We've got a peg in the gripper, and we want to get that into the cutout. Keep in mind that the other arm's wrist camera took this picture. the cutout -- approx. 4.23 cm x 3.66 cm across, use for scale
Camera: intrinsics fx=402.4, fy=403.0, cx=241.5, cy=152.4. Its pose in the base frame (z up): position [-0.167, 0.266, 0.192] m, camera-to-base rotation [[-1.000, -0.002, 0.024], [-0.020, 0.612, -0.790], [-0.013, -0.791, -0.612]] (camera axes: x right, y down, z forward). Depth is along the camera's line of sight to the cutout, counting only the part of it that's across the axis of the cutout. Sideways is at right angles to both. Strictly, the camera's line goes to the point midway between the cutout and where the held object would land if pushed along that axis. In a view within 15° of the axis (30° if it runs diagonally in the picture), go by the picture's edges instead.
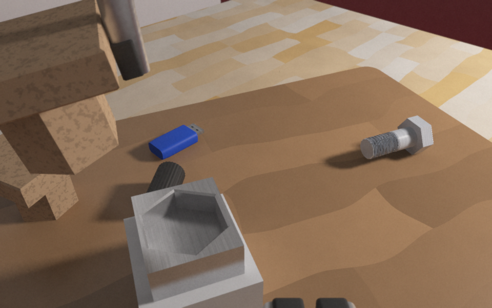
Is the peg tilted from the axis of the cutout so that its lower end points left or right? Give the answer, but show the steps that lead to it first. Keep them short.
Lower end at (75, 144)
30 mm back along its center line: (39, 81)
If it were straight, that would be at (53, 78)
The difference has a component of 13.8 px left
At about 2.98 px/mm, that's 13.8 / 2.98 = 4.6 mm
Its back end leans asin(4.6 / 30) = 9° that way, so its lower end points right
Answer: right

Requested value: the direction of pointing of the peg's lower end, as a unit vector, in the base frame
[-0.15, -0.04, -0.99]

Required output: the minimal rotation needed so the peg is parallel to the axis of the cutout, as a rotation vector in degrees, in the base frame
[3, -9, 0]

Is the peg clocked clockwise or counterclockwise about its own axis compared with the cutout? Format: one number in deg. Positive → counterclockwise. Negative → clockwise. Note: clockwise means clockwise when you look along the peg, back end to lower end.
-2

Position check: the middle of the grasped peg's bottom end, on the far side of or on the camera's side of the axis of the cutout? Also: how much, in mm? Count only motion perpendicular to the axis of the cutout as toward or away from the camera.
15.8 mm to the far side

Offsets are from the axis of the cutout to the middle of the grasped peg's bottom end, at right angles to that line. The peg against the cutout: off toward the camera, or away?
away

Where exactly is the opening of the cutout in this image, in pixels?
(183, 219)

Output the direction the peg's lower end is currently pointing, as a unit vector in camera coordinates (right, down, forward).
[0.16, 0.75, 0.64]

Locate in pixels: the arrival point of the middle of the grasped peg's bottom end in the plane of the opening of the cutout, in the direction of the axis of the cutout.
(99, 217)
